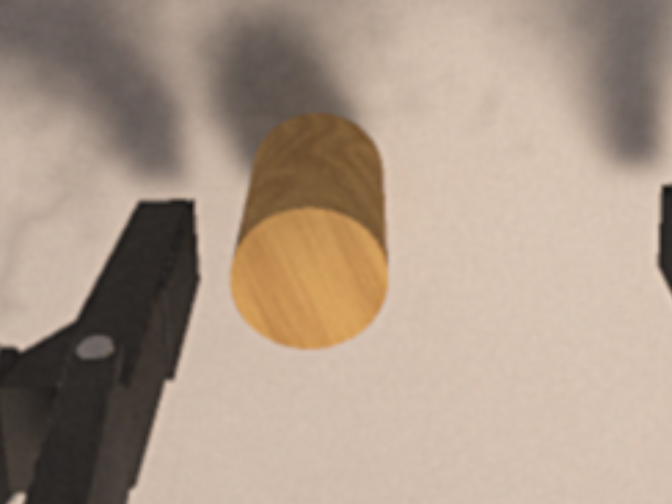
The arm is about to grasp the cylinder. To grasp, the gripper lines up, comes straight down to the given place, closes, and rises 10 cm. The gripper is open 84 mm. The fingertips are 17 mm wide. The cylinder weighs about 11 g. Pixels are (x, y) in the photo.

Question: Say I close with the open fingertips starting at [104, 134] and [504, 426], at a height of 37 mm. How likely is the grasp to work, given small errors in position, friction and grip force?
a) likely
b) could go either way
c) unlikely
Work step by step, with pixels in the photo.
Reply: Way in: clear.
Between the pads: nothing. They close 2 mm short of it.
Answer: c
